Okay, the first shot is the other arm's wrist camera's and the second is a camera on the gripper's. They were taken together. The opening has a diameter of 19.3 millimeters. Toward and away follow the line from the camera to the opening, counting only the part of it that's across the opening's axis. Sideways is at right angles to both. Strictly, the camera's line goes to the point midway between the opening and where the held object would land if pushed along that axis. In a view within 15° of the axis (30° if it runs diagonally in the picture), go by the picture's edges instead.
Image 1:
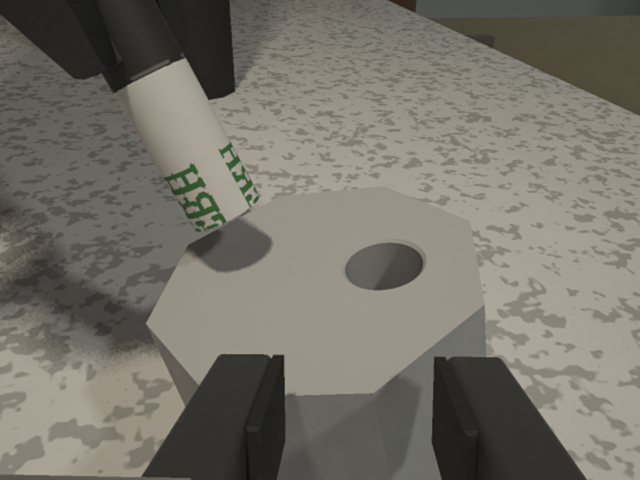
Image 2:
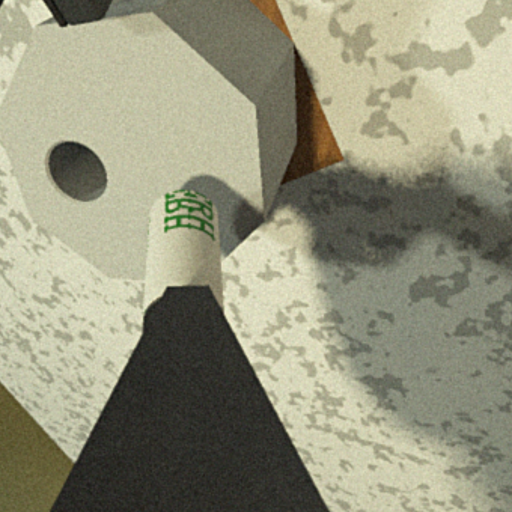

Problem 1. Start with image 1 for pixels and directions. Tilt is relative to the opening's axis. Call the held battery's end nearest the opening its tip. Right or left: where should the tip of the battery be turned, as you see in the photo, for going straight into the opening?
left

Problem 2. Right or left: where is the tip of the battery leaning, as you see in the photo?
right

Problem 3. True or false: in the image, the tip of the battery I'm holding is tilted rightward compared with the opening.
True

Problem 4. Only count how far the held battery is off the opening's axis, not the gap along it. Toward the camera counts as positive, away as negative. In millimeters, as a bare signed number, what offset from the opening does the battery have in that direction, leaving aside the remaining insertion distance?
-16.2

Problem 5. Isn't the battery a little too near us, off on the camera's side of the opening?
No

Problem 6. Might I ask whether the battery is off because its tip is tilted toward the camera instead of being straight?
Yes

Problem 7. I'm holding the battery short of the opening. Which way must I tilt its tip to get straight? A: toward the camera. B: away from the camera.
B

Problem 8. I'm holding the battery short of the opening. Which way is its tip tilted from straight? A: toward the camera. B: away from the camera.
A

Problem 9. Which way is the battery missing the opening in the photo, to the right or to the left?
It's missing it to the left.

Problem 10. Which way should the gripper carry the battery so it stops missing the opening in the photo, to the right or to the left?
It should carry it to the right.

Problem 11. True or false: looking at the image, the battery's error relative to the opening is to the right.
False
